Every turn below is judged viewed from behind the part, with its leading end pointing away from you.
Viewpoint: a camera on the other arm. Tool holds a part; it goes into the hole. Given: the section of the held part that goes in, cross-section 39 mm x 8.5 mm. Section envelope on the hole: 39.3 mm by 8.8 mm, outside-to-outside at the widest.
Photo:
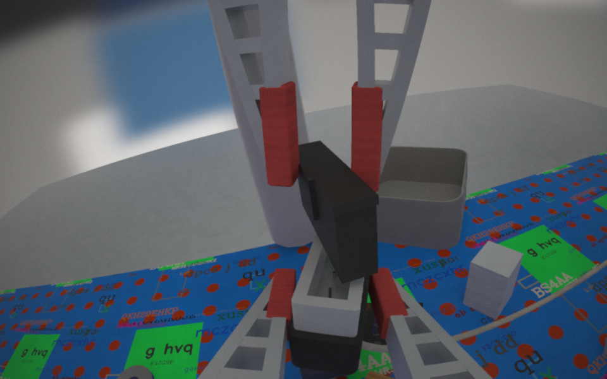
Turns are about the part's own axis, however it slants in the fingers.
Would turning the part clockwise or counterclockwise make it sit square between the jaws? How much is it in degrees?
clockwise, 26°
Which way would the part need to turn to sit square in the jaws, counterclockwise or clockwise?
clockwise
